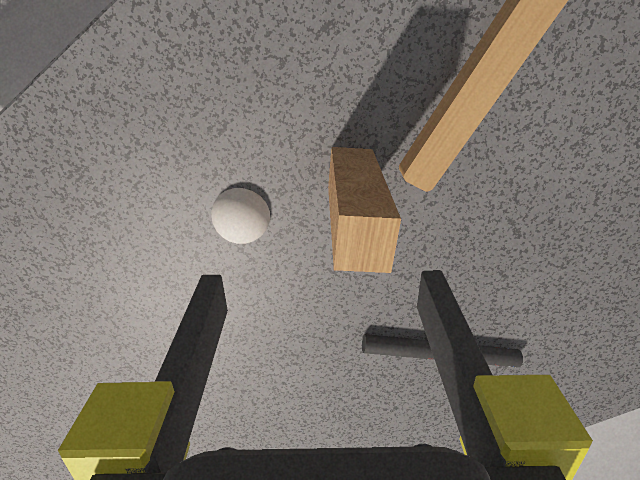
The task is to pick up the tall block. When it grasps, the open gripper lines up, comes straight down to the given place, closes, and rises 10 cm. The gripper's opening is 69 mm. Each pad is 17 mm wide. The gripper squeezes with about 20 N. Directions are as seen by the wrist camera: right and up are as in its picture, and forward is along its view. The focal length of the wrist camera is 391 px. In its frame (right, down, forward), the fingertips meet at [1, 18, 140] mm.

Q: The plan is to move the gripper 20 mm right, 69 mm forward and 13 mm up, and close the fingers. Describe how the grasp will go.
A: It's held firmly, and lifts cleanly.

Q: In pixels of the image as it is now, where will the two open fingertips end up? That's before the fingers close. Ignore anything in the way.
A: [294, 249] and [423, 247]

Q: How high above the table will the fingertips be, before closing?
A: 77 mm

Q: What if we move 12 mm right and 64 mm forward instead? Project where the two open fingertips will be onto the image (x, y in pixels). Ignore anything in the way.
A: [277, 275] and [409, 272]

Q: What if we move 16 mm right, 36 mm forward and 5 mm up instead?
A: [279, 269] and [432, 266]

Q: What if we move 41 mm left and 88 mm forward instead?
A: [192, 272] and [310, 269]

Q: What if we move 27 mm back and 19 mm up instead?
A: [202, 239] and [441, 234]

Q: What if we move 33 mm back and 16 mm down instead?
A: [197, 365] and [447, 360]

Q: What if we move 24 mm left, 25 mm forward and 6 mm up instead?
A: [183, 269] and [346, 266]

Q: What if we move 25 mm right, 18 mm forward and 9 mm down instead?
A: [298, 308] and [469, 304]

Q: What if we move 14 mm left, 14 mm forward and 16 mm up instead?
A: [198, 245] and [373, 241]
